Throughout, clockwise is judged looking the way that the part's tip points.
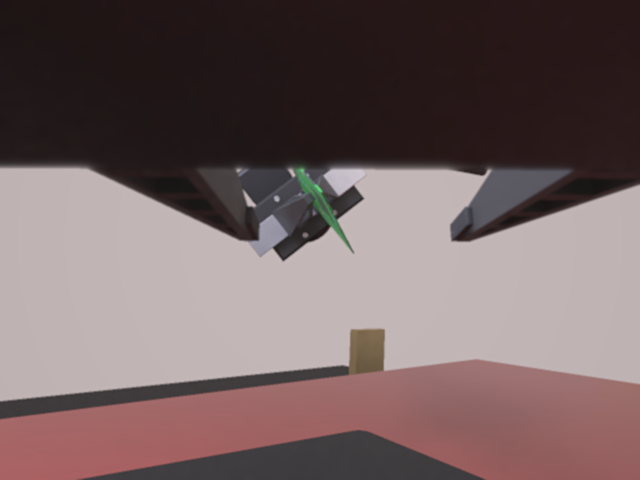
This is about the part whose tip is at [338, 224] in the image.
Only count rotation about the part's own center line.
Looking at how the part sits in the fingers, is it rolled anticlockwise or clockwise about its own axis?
anticlockwise
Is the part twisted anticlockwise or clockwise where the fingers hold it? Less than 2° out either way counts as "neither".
anticlockwise
